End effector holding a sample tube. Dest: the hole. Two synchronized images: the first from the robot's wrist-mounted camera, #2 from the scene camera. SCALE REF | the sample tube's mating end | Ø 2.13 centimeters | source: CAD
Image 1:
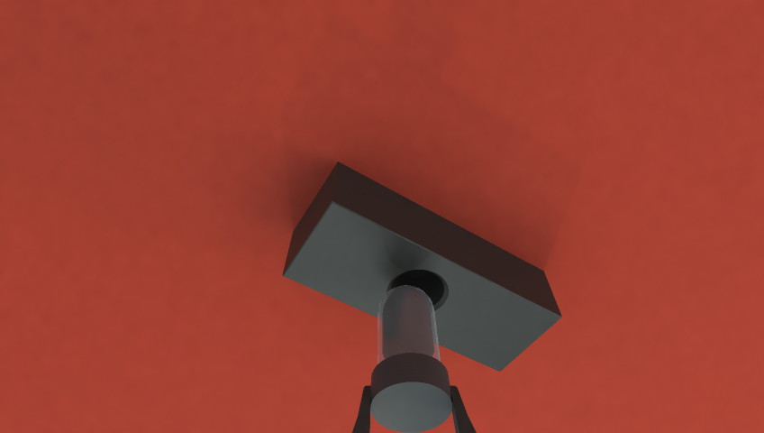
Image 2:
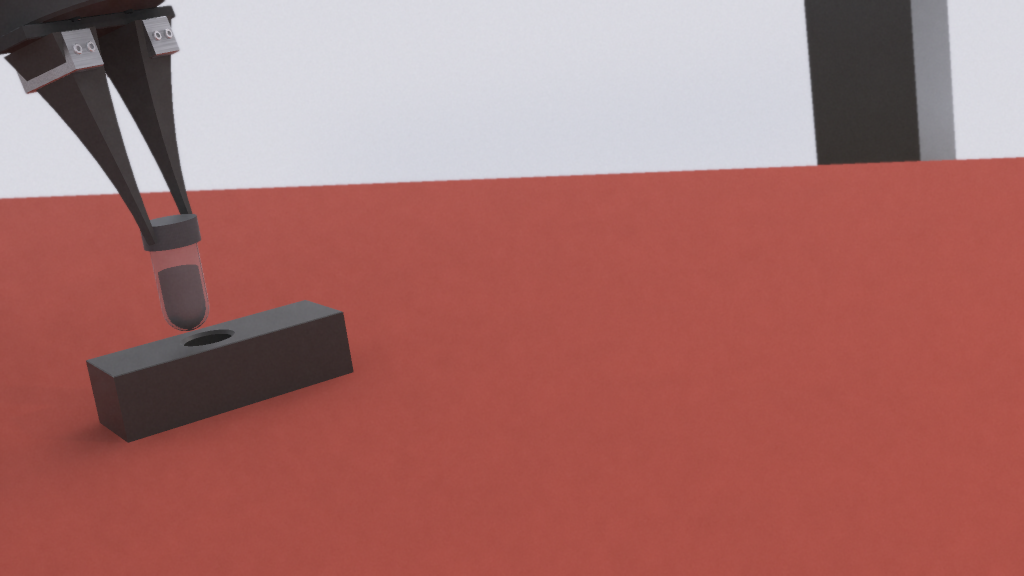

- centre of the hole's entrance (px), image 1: (417,293)
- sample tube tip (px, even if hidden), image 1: (405,294)
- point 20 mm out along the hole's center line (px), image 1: (420,329)
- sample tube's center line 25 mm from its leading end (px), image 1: (407,343)
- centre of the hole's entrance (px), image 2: (207,337)
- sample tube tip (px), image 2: (190,329)
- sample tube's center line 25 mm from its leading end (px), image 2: (179,277)
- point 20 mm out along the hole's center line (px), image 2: (199,296)
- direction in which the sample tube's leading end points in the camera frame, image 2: [0.14, 0.96, 0.24]
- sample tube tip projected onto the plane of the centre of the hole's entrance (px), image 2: (192,341)
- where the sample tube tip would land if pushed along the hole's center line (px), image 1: (404,284)
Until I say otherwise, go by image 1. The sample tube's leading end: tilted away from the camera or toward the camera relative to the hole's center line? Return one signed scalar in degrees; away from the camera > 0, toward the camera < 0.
0
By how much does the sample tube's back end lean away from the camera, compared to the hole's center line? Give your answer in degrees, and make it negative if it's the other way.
0
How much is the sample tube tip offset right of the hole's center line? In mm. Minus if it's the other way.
-5
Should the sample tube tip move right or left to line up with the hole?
right
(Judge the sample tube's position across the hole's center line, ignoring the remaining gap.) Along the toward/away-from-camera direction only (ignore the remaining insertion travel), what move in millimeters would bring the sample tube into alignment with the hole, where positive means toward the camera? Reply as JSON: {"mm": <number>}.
{"mm": -5}
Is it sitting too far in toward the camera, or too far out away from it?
Too far in toward the camera
